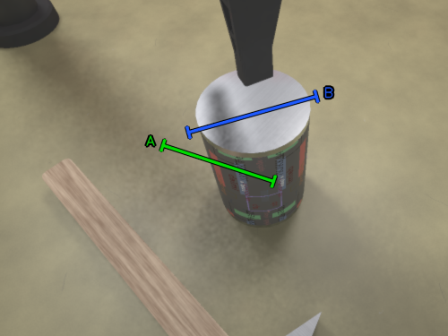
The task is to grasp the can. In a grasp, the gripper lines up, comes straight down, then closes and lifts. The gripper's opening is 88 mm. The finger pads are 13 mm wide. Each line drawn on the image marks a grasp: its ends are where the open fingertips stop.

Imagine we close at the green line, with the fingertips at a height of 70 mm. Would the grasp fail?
Yes.
